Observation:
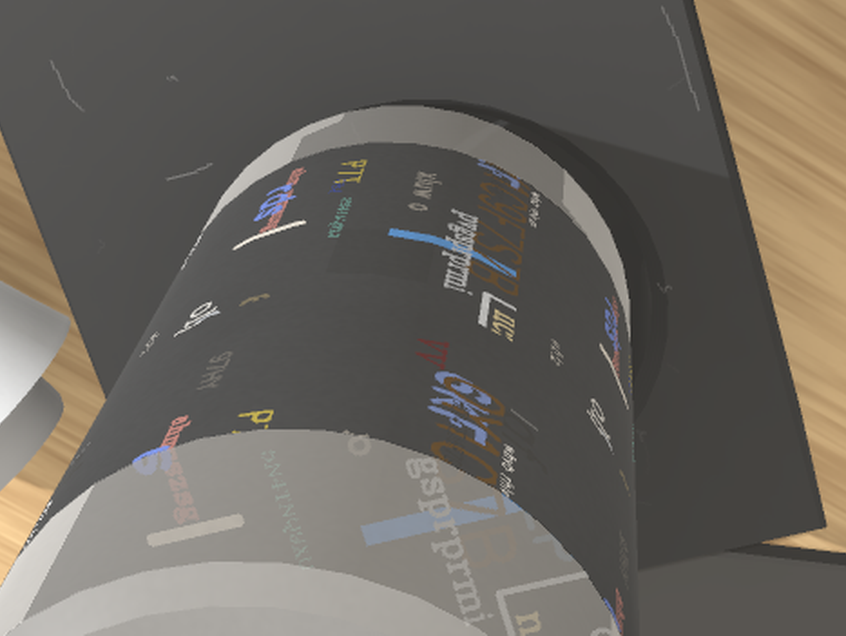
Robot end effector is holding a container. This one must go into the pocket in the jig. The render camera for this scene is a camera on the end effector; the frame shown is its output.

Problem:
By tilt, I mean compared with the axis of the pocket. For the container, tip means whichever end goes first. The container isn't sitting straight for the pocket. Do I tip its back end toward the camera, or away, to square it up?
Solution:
Away

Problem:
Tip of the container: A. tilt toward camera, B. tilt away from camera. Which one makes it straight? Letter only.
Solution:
A

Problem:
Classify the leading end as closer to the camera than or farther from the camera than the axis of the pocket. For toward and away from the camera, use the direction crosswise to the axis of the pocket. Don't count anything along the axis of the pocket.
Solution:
Closer
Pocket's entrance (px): [433, 317]
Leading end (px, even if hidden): [410, 308]
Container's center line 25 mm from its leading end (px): [386, 406]
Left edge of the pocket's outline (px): [216, 284]
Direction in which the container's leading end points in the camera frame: [0.03, -0.25, 0.97]
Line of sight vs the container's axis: 25°
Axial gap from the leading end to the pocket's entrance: 3 mm
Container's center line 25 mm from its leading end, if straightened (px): [390, 419]
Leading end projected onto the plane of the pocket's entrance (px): [412, 295]
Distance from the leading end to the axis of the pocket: 4 mm
